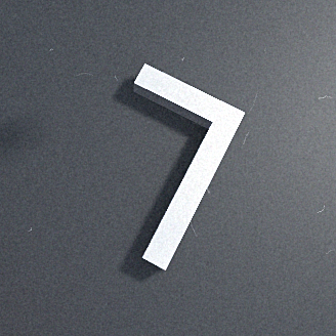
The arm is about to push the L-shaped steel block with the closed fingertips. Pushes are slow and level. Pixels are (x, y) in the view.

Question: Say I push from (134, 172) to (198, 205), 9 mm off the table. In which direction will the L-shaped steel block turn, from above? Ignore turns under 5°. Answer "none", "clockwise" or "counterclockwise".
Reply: counterclockwise
